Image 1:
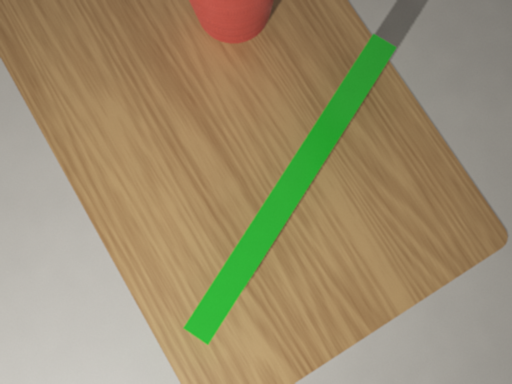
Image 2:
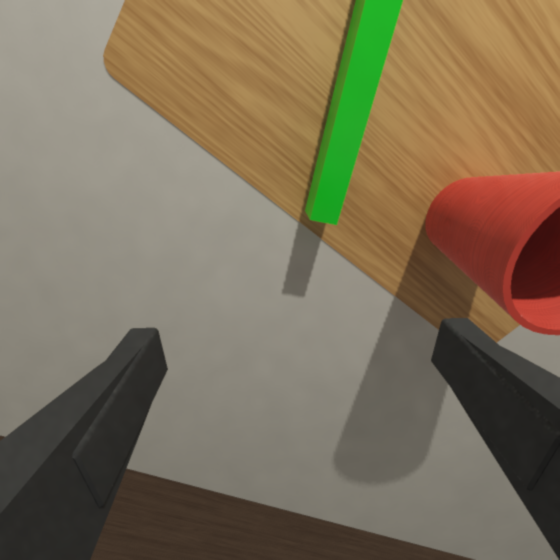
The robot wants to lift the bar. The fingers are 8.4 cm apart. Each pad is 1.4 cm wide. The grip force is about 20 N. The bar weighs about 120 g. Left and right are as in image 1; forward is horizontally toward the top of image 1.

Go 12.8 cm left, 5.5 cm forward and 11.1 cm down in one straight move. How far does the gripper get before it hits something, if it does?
About 7.5 cm
